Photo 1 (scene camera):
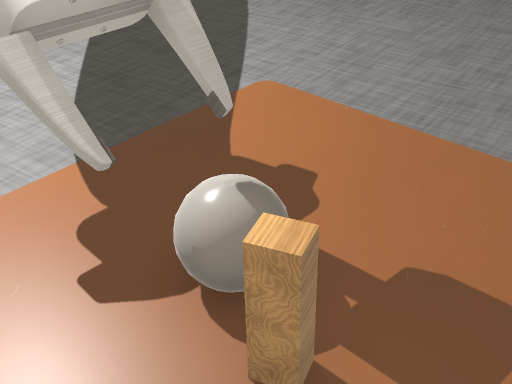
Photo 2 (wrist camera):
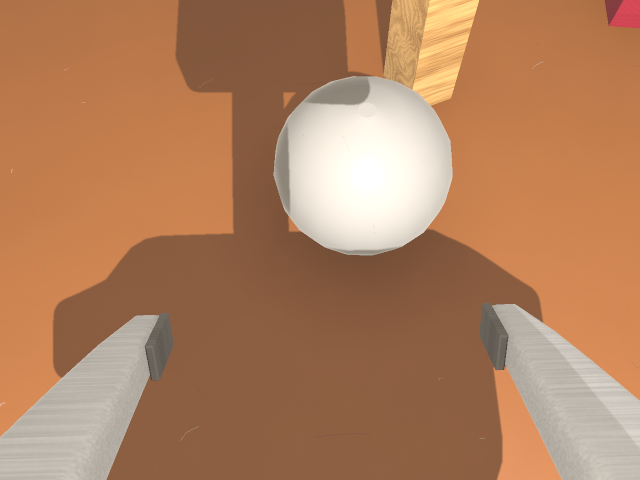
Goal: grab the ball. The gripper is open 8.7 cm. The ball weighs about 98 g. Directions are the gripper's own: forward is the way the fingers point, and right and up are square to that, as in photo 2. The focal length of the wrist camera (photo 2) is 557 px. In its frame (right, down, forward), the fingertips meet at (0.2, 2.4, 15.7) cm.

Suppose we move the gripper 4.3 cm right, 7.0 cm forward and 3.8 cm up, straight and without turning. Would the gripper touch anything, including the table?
Yes.

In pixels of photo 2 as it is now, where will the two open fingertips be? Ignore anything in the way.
(318, 132) and (553, 124)

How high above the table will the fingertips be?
4.8 cm

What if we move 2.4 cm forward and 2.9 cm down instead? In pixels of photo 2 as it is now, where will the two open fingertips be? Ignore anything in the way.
(200, 362) and (453, 354)

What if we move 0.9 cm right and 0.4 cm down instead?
(203, 338) and (509, 329)
